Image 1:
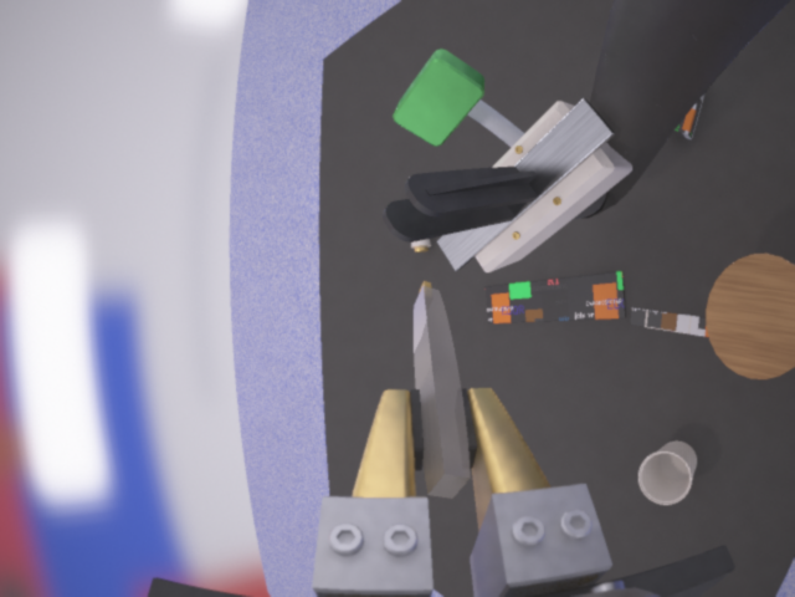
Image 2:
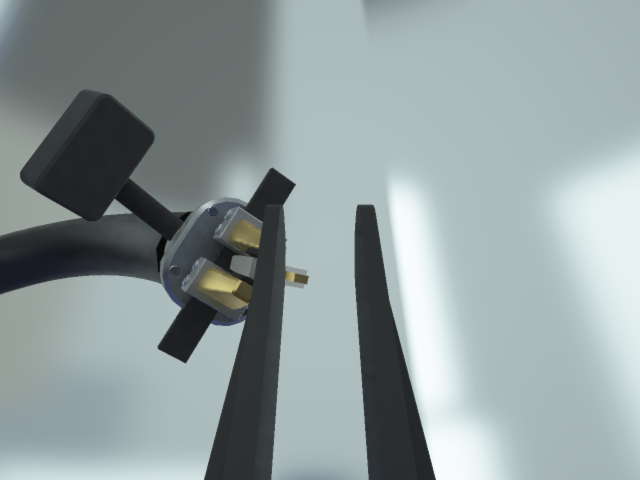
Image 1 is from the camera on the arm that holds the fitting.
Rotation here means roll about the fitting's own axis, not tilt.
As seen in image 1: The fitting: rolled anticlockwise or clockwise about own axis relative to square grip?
Clockwise
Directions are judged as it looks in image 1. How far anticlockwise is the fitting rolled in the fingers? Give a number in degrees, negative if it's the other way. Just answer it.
-20
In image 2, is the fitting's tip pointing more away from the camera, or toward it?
Toward
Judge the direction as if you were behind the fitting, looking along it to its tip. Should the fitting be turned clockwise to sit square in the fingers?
No
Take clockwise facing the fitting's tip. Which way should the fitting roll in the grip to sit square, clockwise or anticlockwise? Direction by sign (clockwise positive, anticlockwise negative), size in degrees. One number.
20
